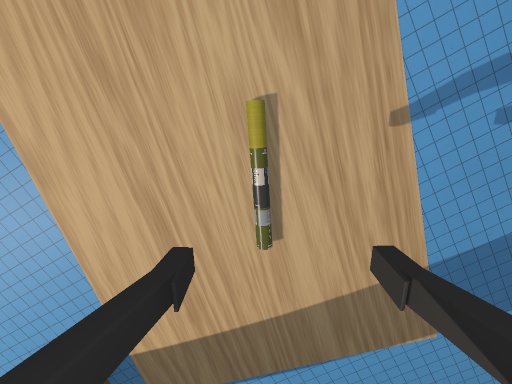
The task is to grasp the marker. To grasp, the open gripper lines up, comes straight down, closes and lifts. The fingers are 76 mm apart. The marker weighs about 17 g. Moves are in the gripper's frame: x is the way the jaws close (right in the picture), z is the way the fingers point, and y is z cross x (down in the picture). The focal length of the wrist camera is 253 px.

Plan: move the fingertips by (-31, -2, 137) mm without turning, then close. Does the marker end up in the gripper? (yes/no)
yes

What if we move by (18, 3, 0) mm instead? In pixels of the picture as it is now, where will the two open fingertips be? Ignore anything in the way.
(236, 264) and (412, 263)

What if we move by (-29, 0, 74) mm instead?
(178, 204) and (285, 203)
